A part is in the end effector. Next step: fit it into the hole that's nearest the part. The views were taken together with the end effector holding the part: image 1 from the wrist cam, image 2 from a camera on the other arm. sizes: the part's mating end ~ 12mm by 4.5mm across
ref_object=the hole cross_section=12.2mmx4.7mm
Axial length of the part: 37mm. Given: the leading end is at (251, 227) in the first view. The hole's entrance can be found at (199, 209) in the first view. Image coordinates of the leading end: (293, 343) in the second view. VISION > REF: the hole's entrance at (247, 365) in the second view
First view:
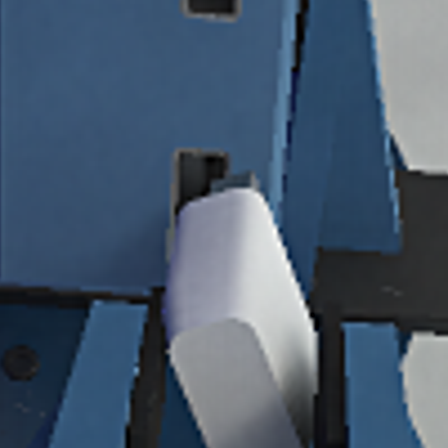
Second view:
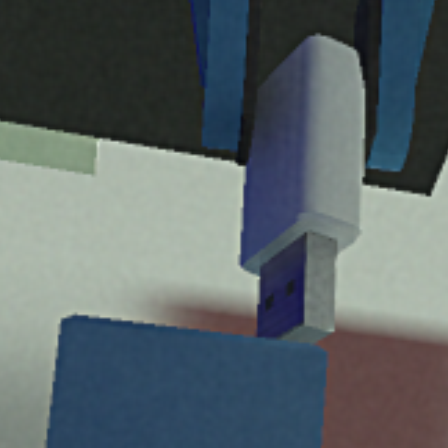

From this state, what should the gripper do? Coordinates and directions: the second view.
Roll the part 23 degrees clockwise, as seen from its tail end. Move the part 5 mm left. Then guide it straight in.
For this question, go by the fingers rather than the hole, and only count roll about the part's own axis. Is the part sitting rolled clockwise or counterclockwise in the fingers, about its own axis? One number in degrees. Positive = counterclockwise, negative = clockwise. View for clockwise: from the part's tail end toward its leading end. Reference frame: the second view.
23
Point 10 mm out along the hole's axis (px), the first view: (195, 252)
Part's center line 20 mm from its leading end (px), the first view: (244, 315)
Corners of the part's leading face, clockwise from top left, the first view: (209, 181), (252, 168), (292, 272), (250, 284)
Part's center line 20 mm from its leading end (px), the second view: (300, 194)
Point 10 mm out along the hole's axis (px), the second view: (254, 288)
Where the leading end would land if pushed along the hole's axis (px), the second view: (291, 370)
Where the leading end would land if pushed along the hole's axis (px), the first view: (251, 212)
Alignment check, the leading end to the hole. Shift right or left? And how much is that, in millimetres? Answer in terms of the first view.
5 mm left
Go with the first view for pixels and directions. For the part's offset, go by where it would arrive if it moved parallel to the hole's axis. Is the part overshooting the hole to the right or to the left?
right
